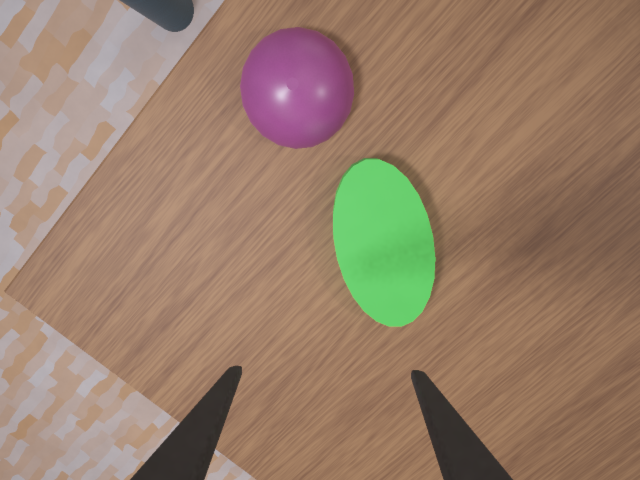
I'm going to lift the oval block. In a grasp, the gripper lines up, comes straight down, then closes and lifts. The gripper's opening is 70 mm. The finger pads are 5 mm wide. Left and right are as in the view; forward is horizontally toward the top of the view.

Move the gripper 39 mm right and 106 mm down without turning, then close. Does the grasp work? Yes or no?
Yes

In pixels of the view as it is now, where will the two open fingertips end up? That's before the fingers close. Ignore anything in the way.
[334, 280] and [438, 282]
